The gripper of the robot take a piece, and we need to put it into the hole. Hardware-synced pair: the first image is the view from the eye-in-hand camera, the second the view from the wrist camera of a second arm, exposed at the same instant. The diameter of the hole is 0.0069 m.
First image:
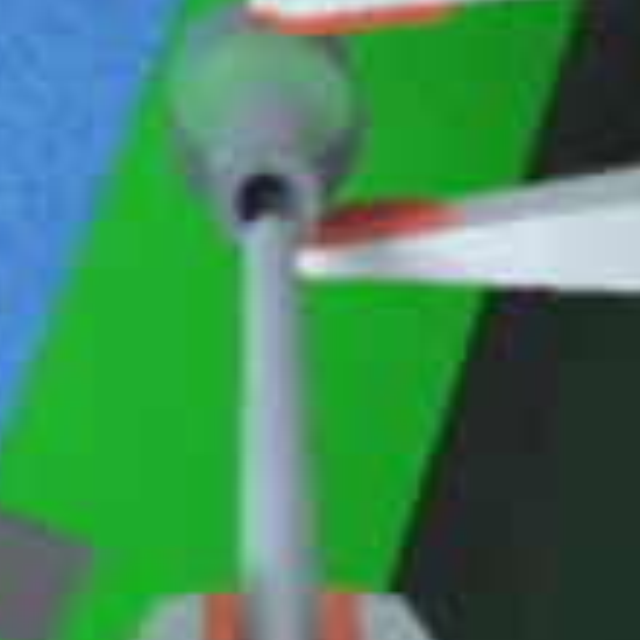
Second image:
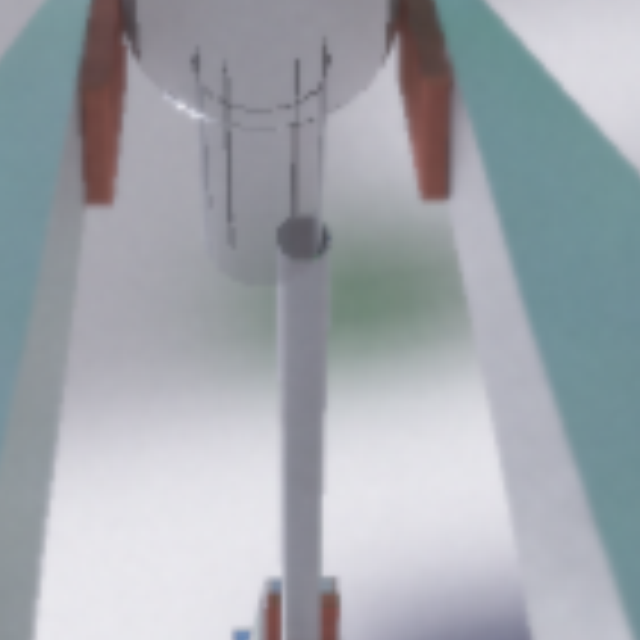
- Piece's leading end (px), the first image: (269, 241)
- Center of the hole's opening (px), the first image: (266, 202)
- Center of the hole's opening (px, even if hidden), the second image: (262, 235)
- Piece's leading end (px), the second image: (303, 238)
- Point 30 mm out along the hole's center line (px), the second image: (262, 373)
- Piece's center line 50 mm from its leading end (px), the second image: (301, 451)
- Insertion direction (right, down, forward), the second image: [-0.03, -0.65, -0.76]
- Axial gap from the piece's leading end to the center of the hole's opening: 0.2 mm
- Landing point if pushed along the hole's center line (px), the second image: (303, 237)
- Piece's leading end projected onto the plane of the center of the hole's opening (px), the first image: (269, 240)
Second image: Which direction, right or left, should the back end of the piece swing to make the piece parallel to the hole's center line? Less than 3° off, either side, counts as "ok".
ok
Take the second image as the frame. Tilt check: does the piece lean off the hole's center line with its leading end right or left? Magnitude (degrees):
Left, 0.5°
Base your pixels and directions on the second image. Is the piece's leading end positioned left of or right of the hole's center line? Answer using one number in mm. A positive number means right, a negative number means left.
4.2
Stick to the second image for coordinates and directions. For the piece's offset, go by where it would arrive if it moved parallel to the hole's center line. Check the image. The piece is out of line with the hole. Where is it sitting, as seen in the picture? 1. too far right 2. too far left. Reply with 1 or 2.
1
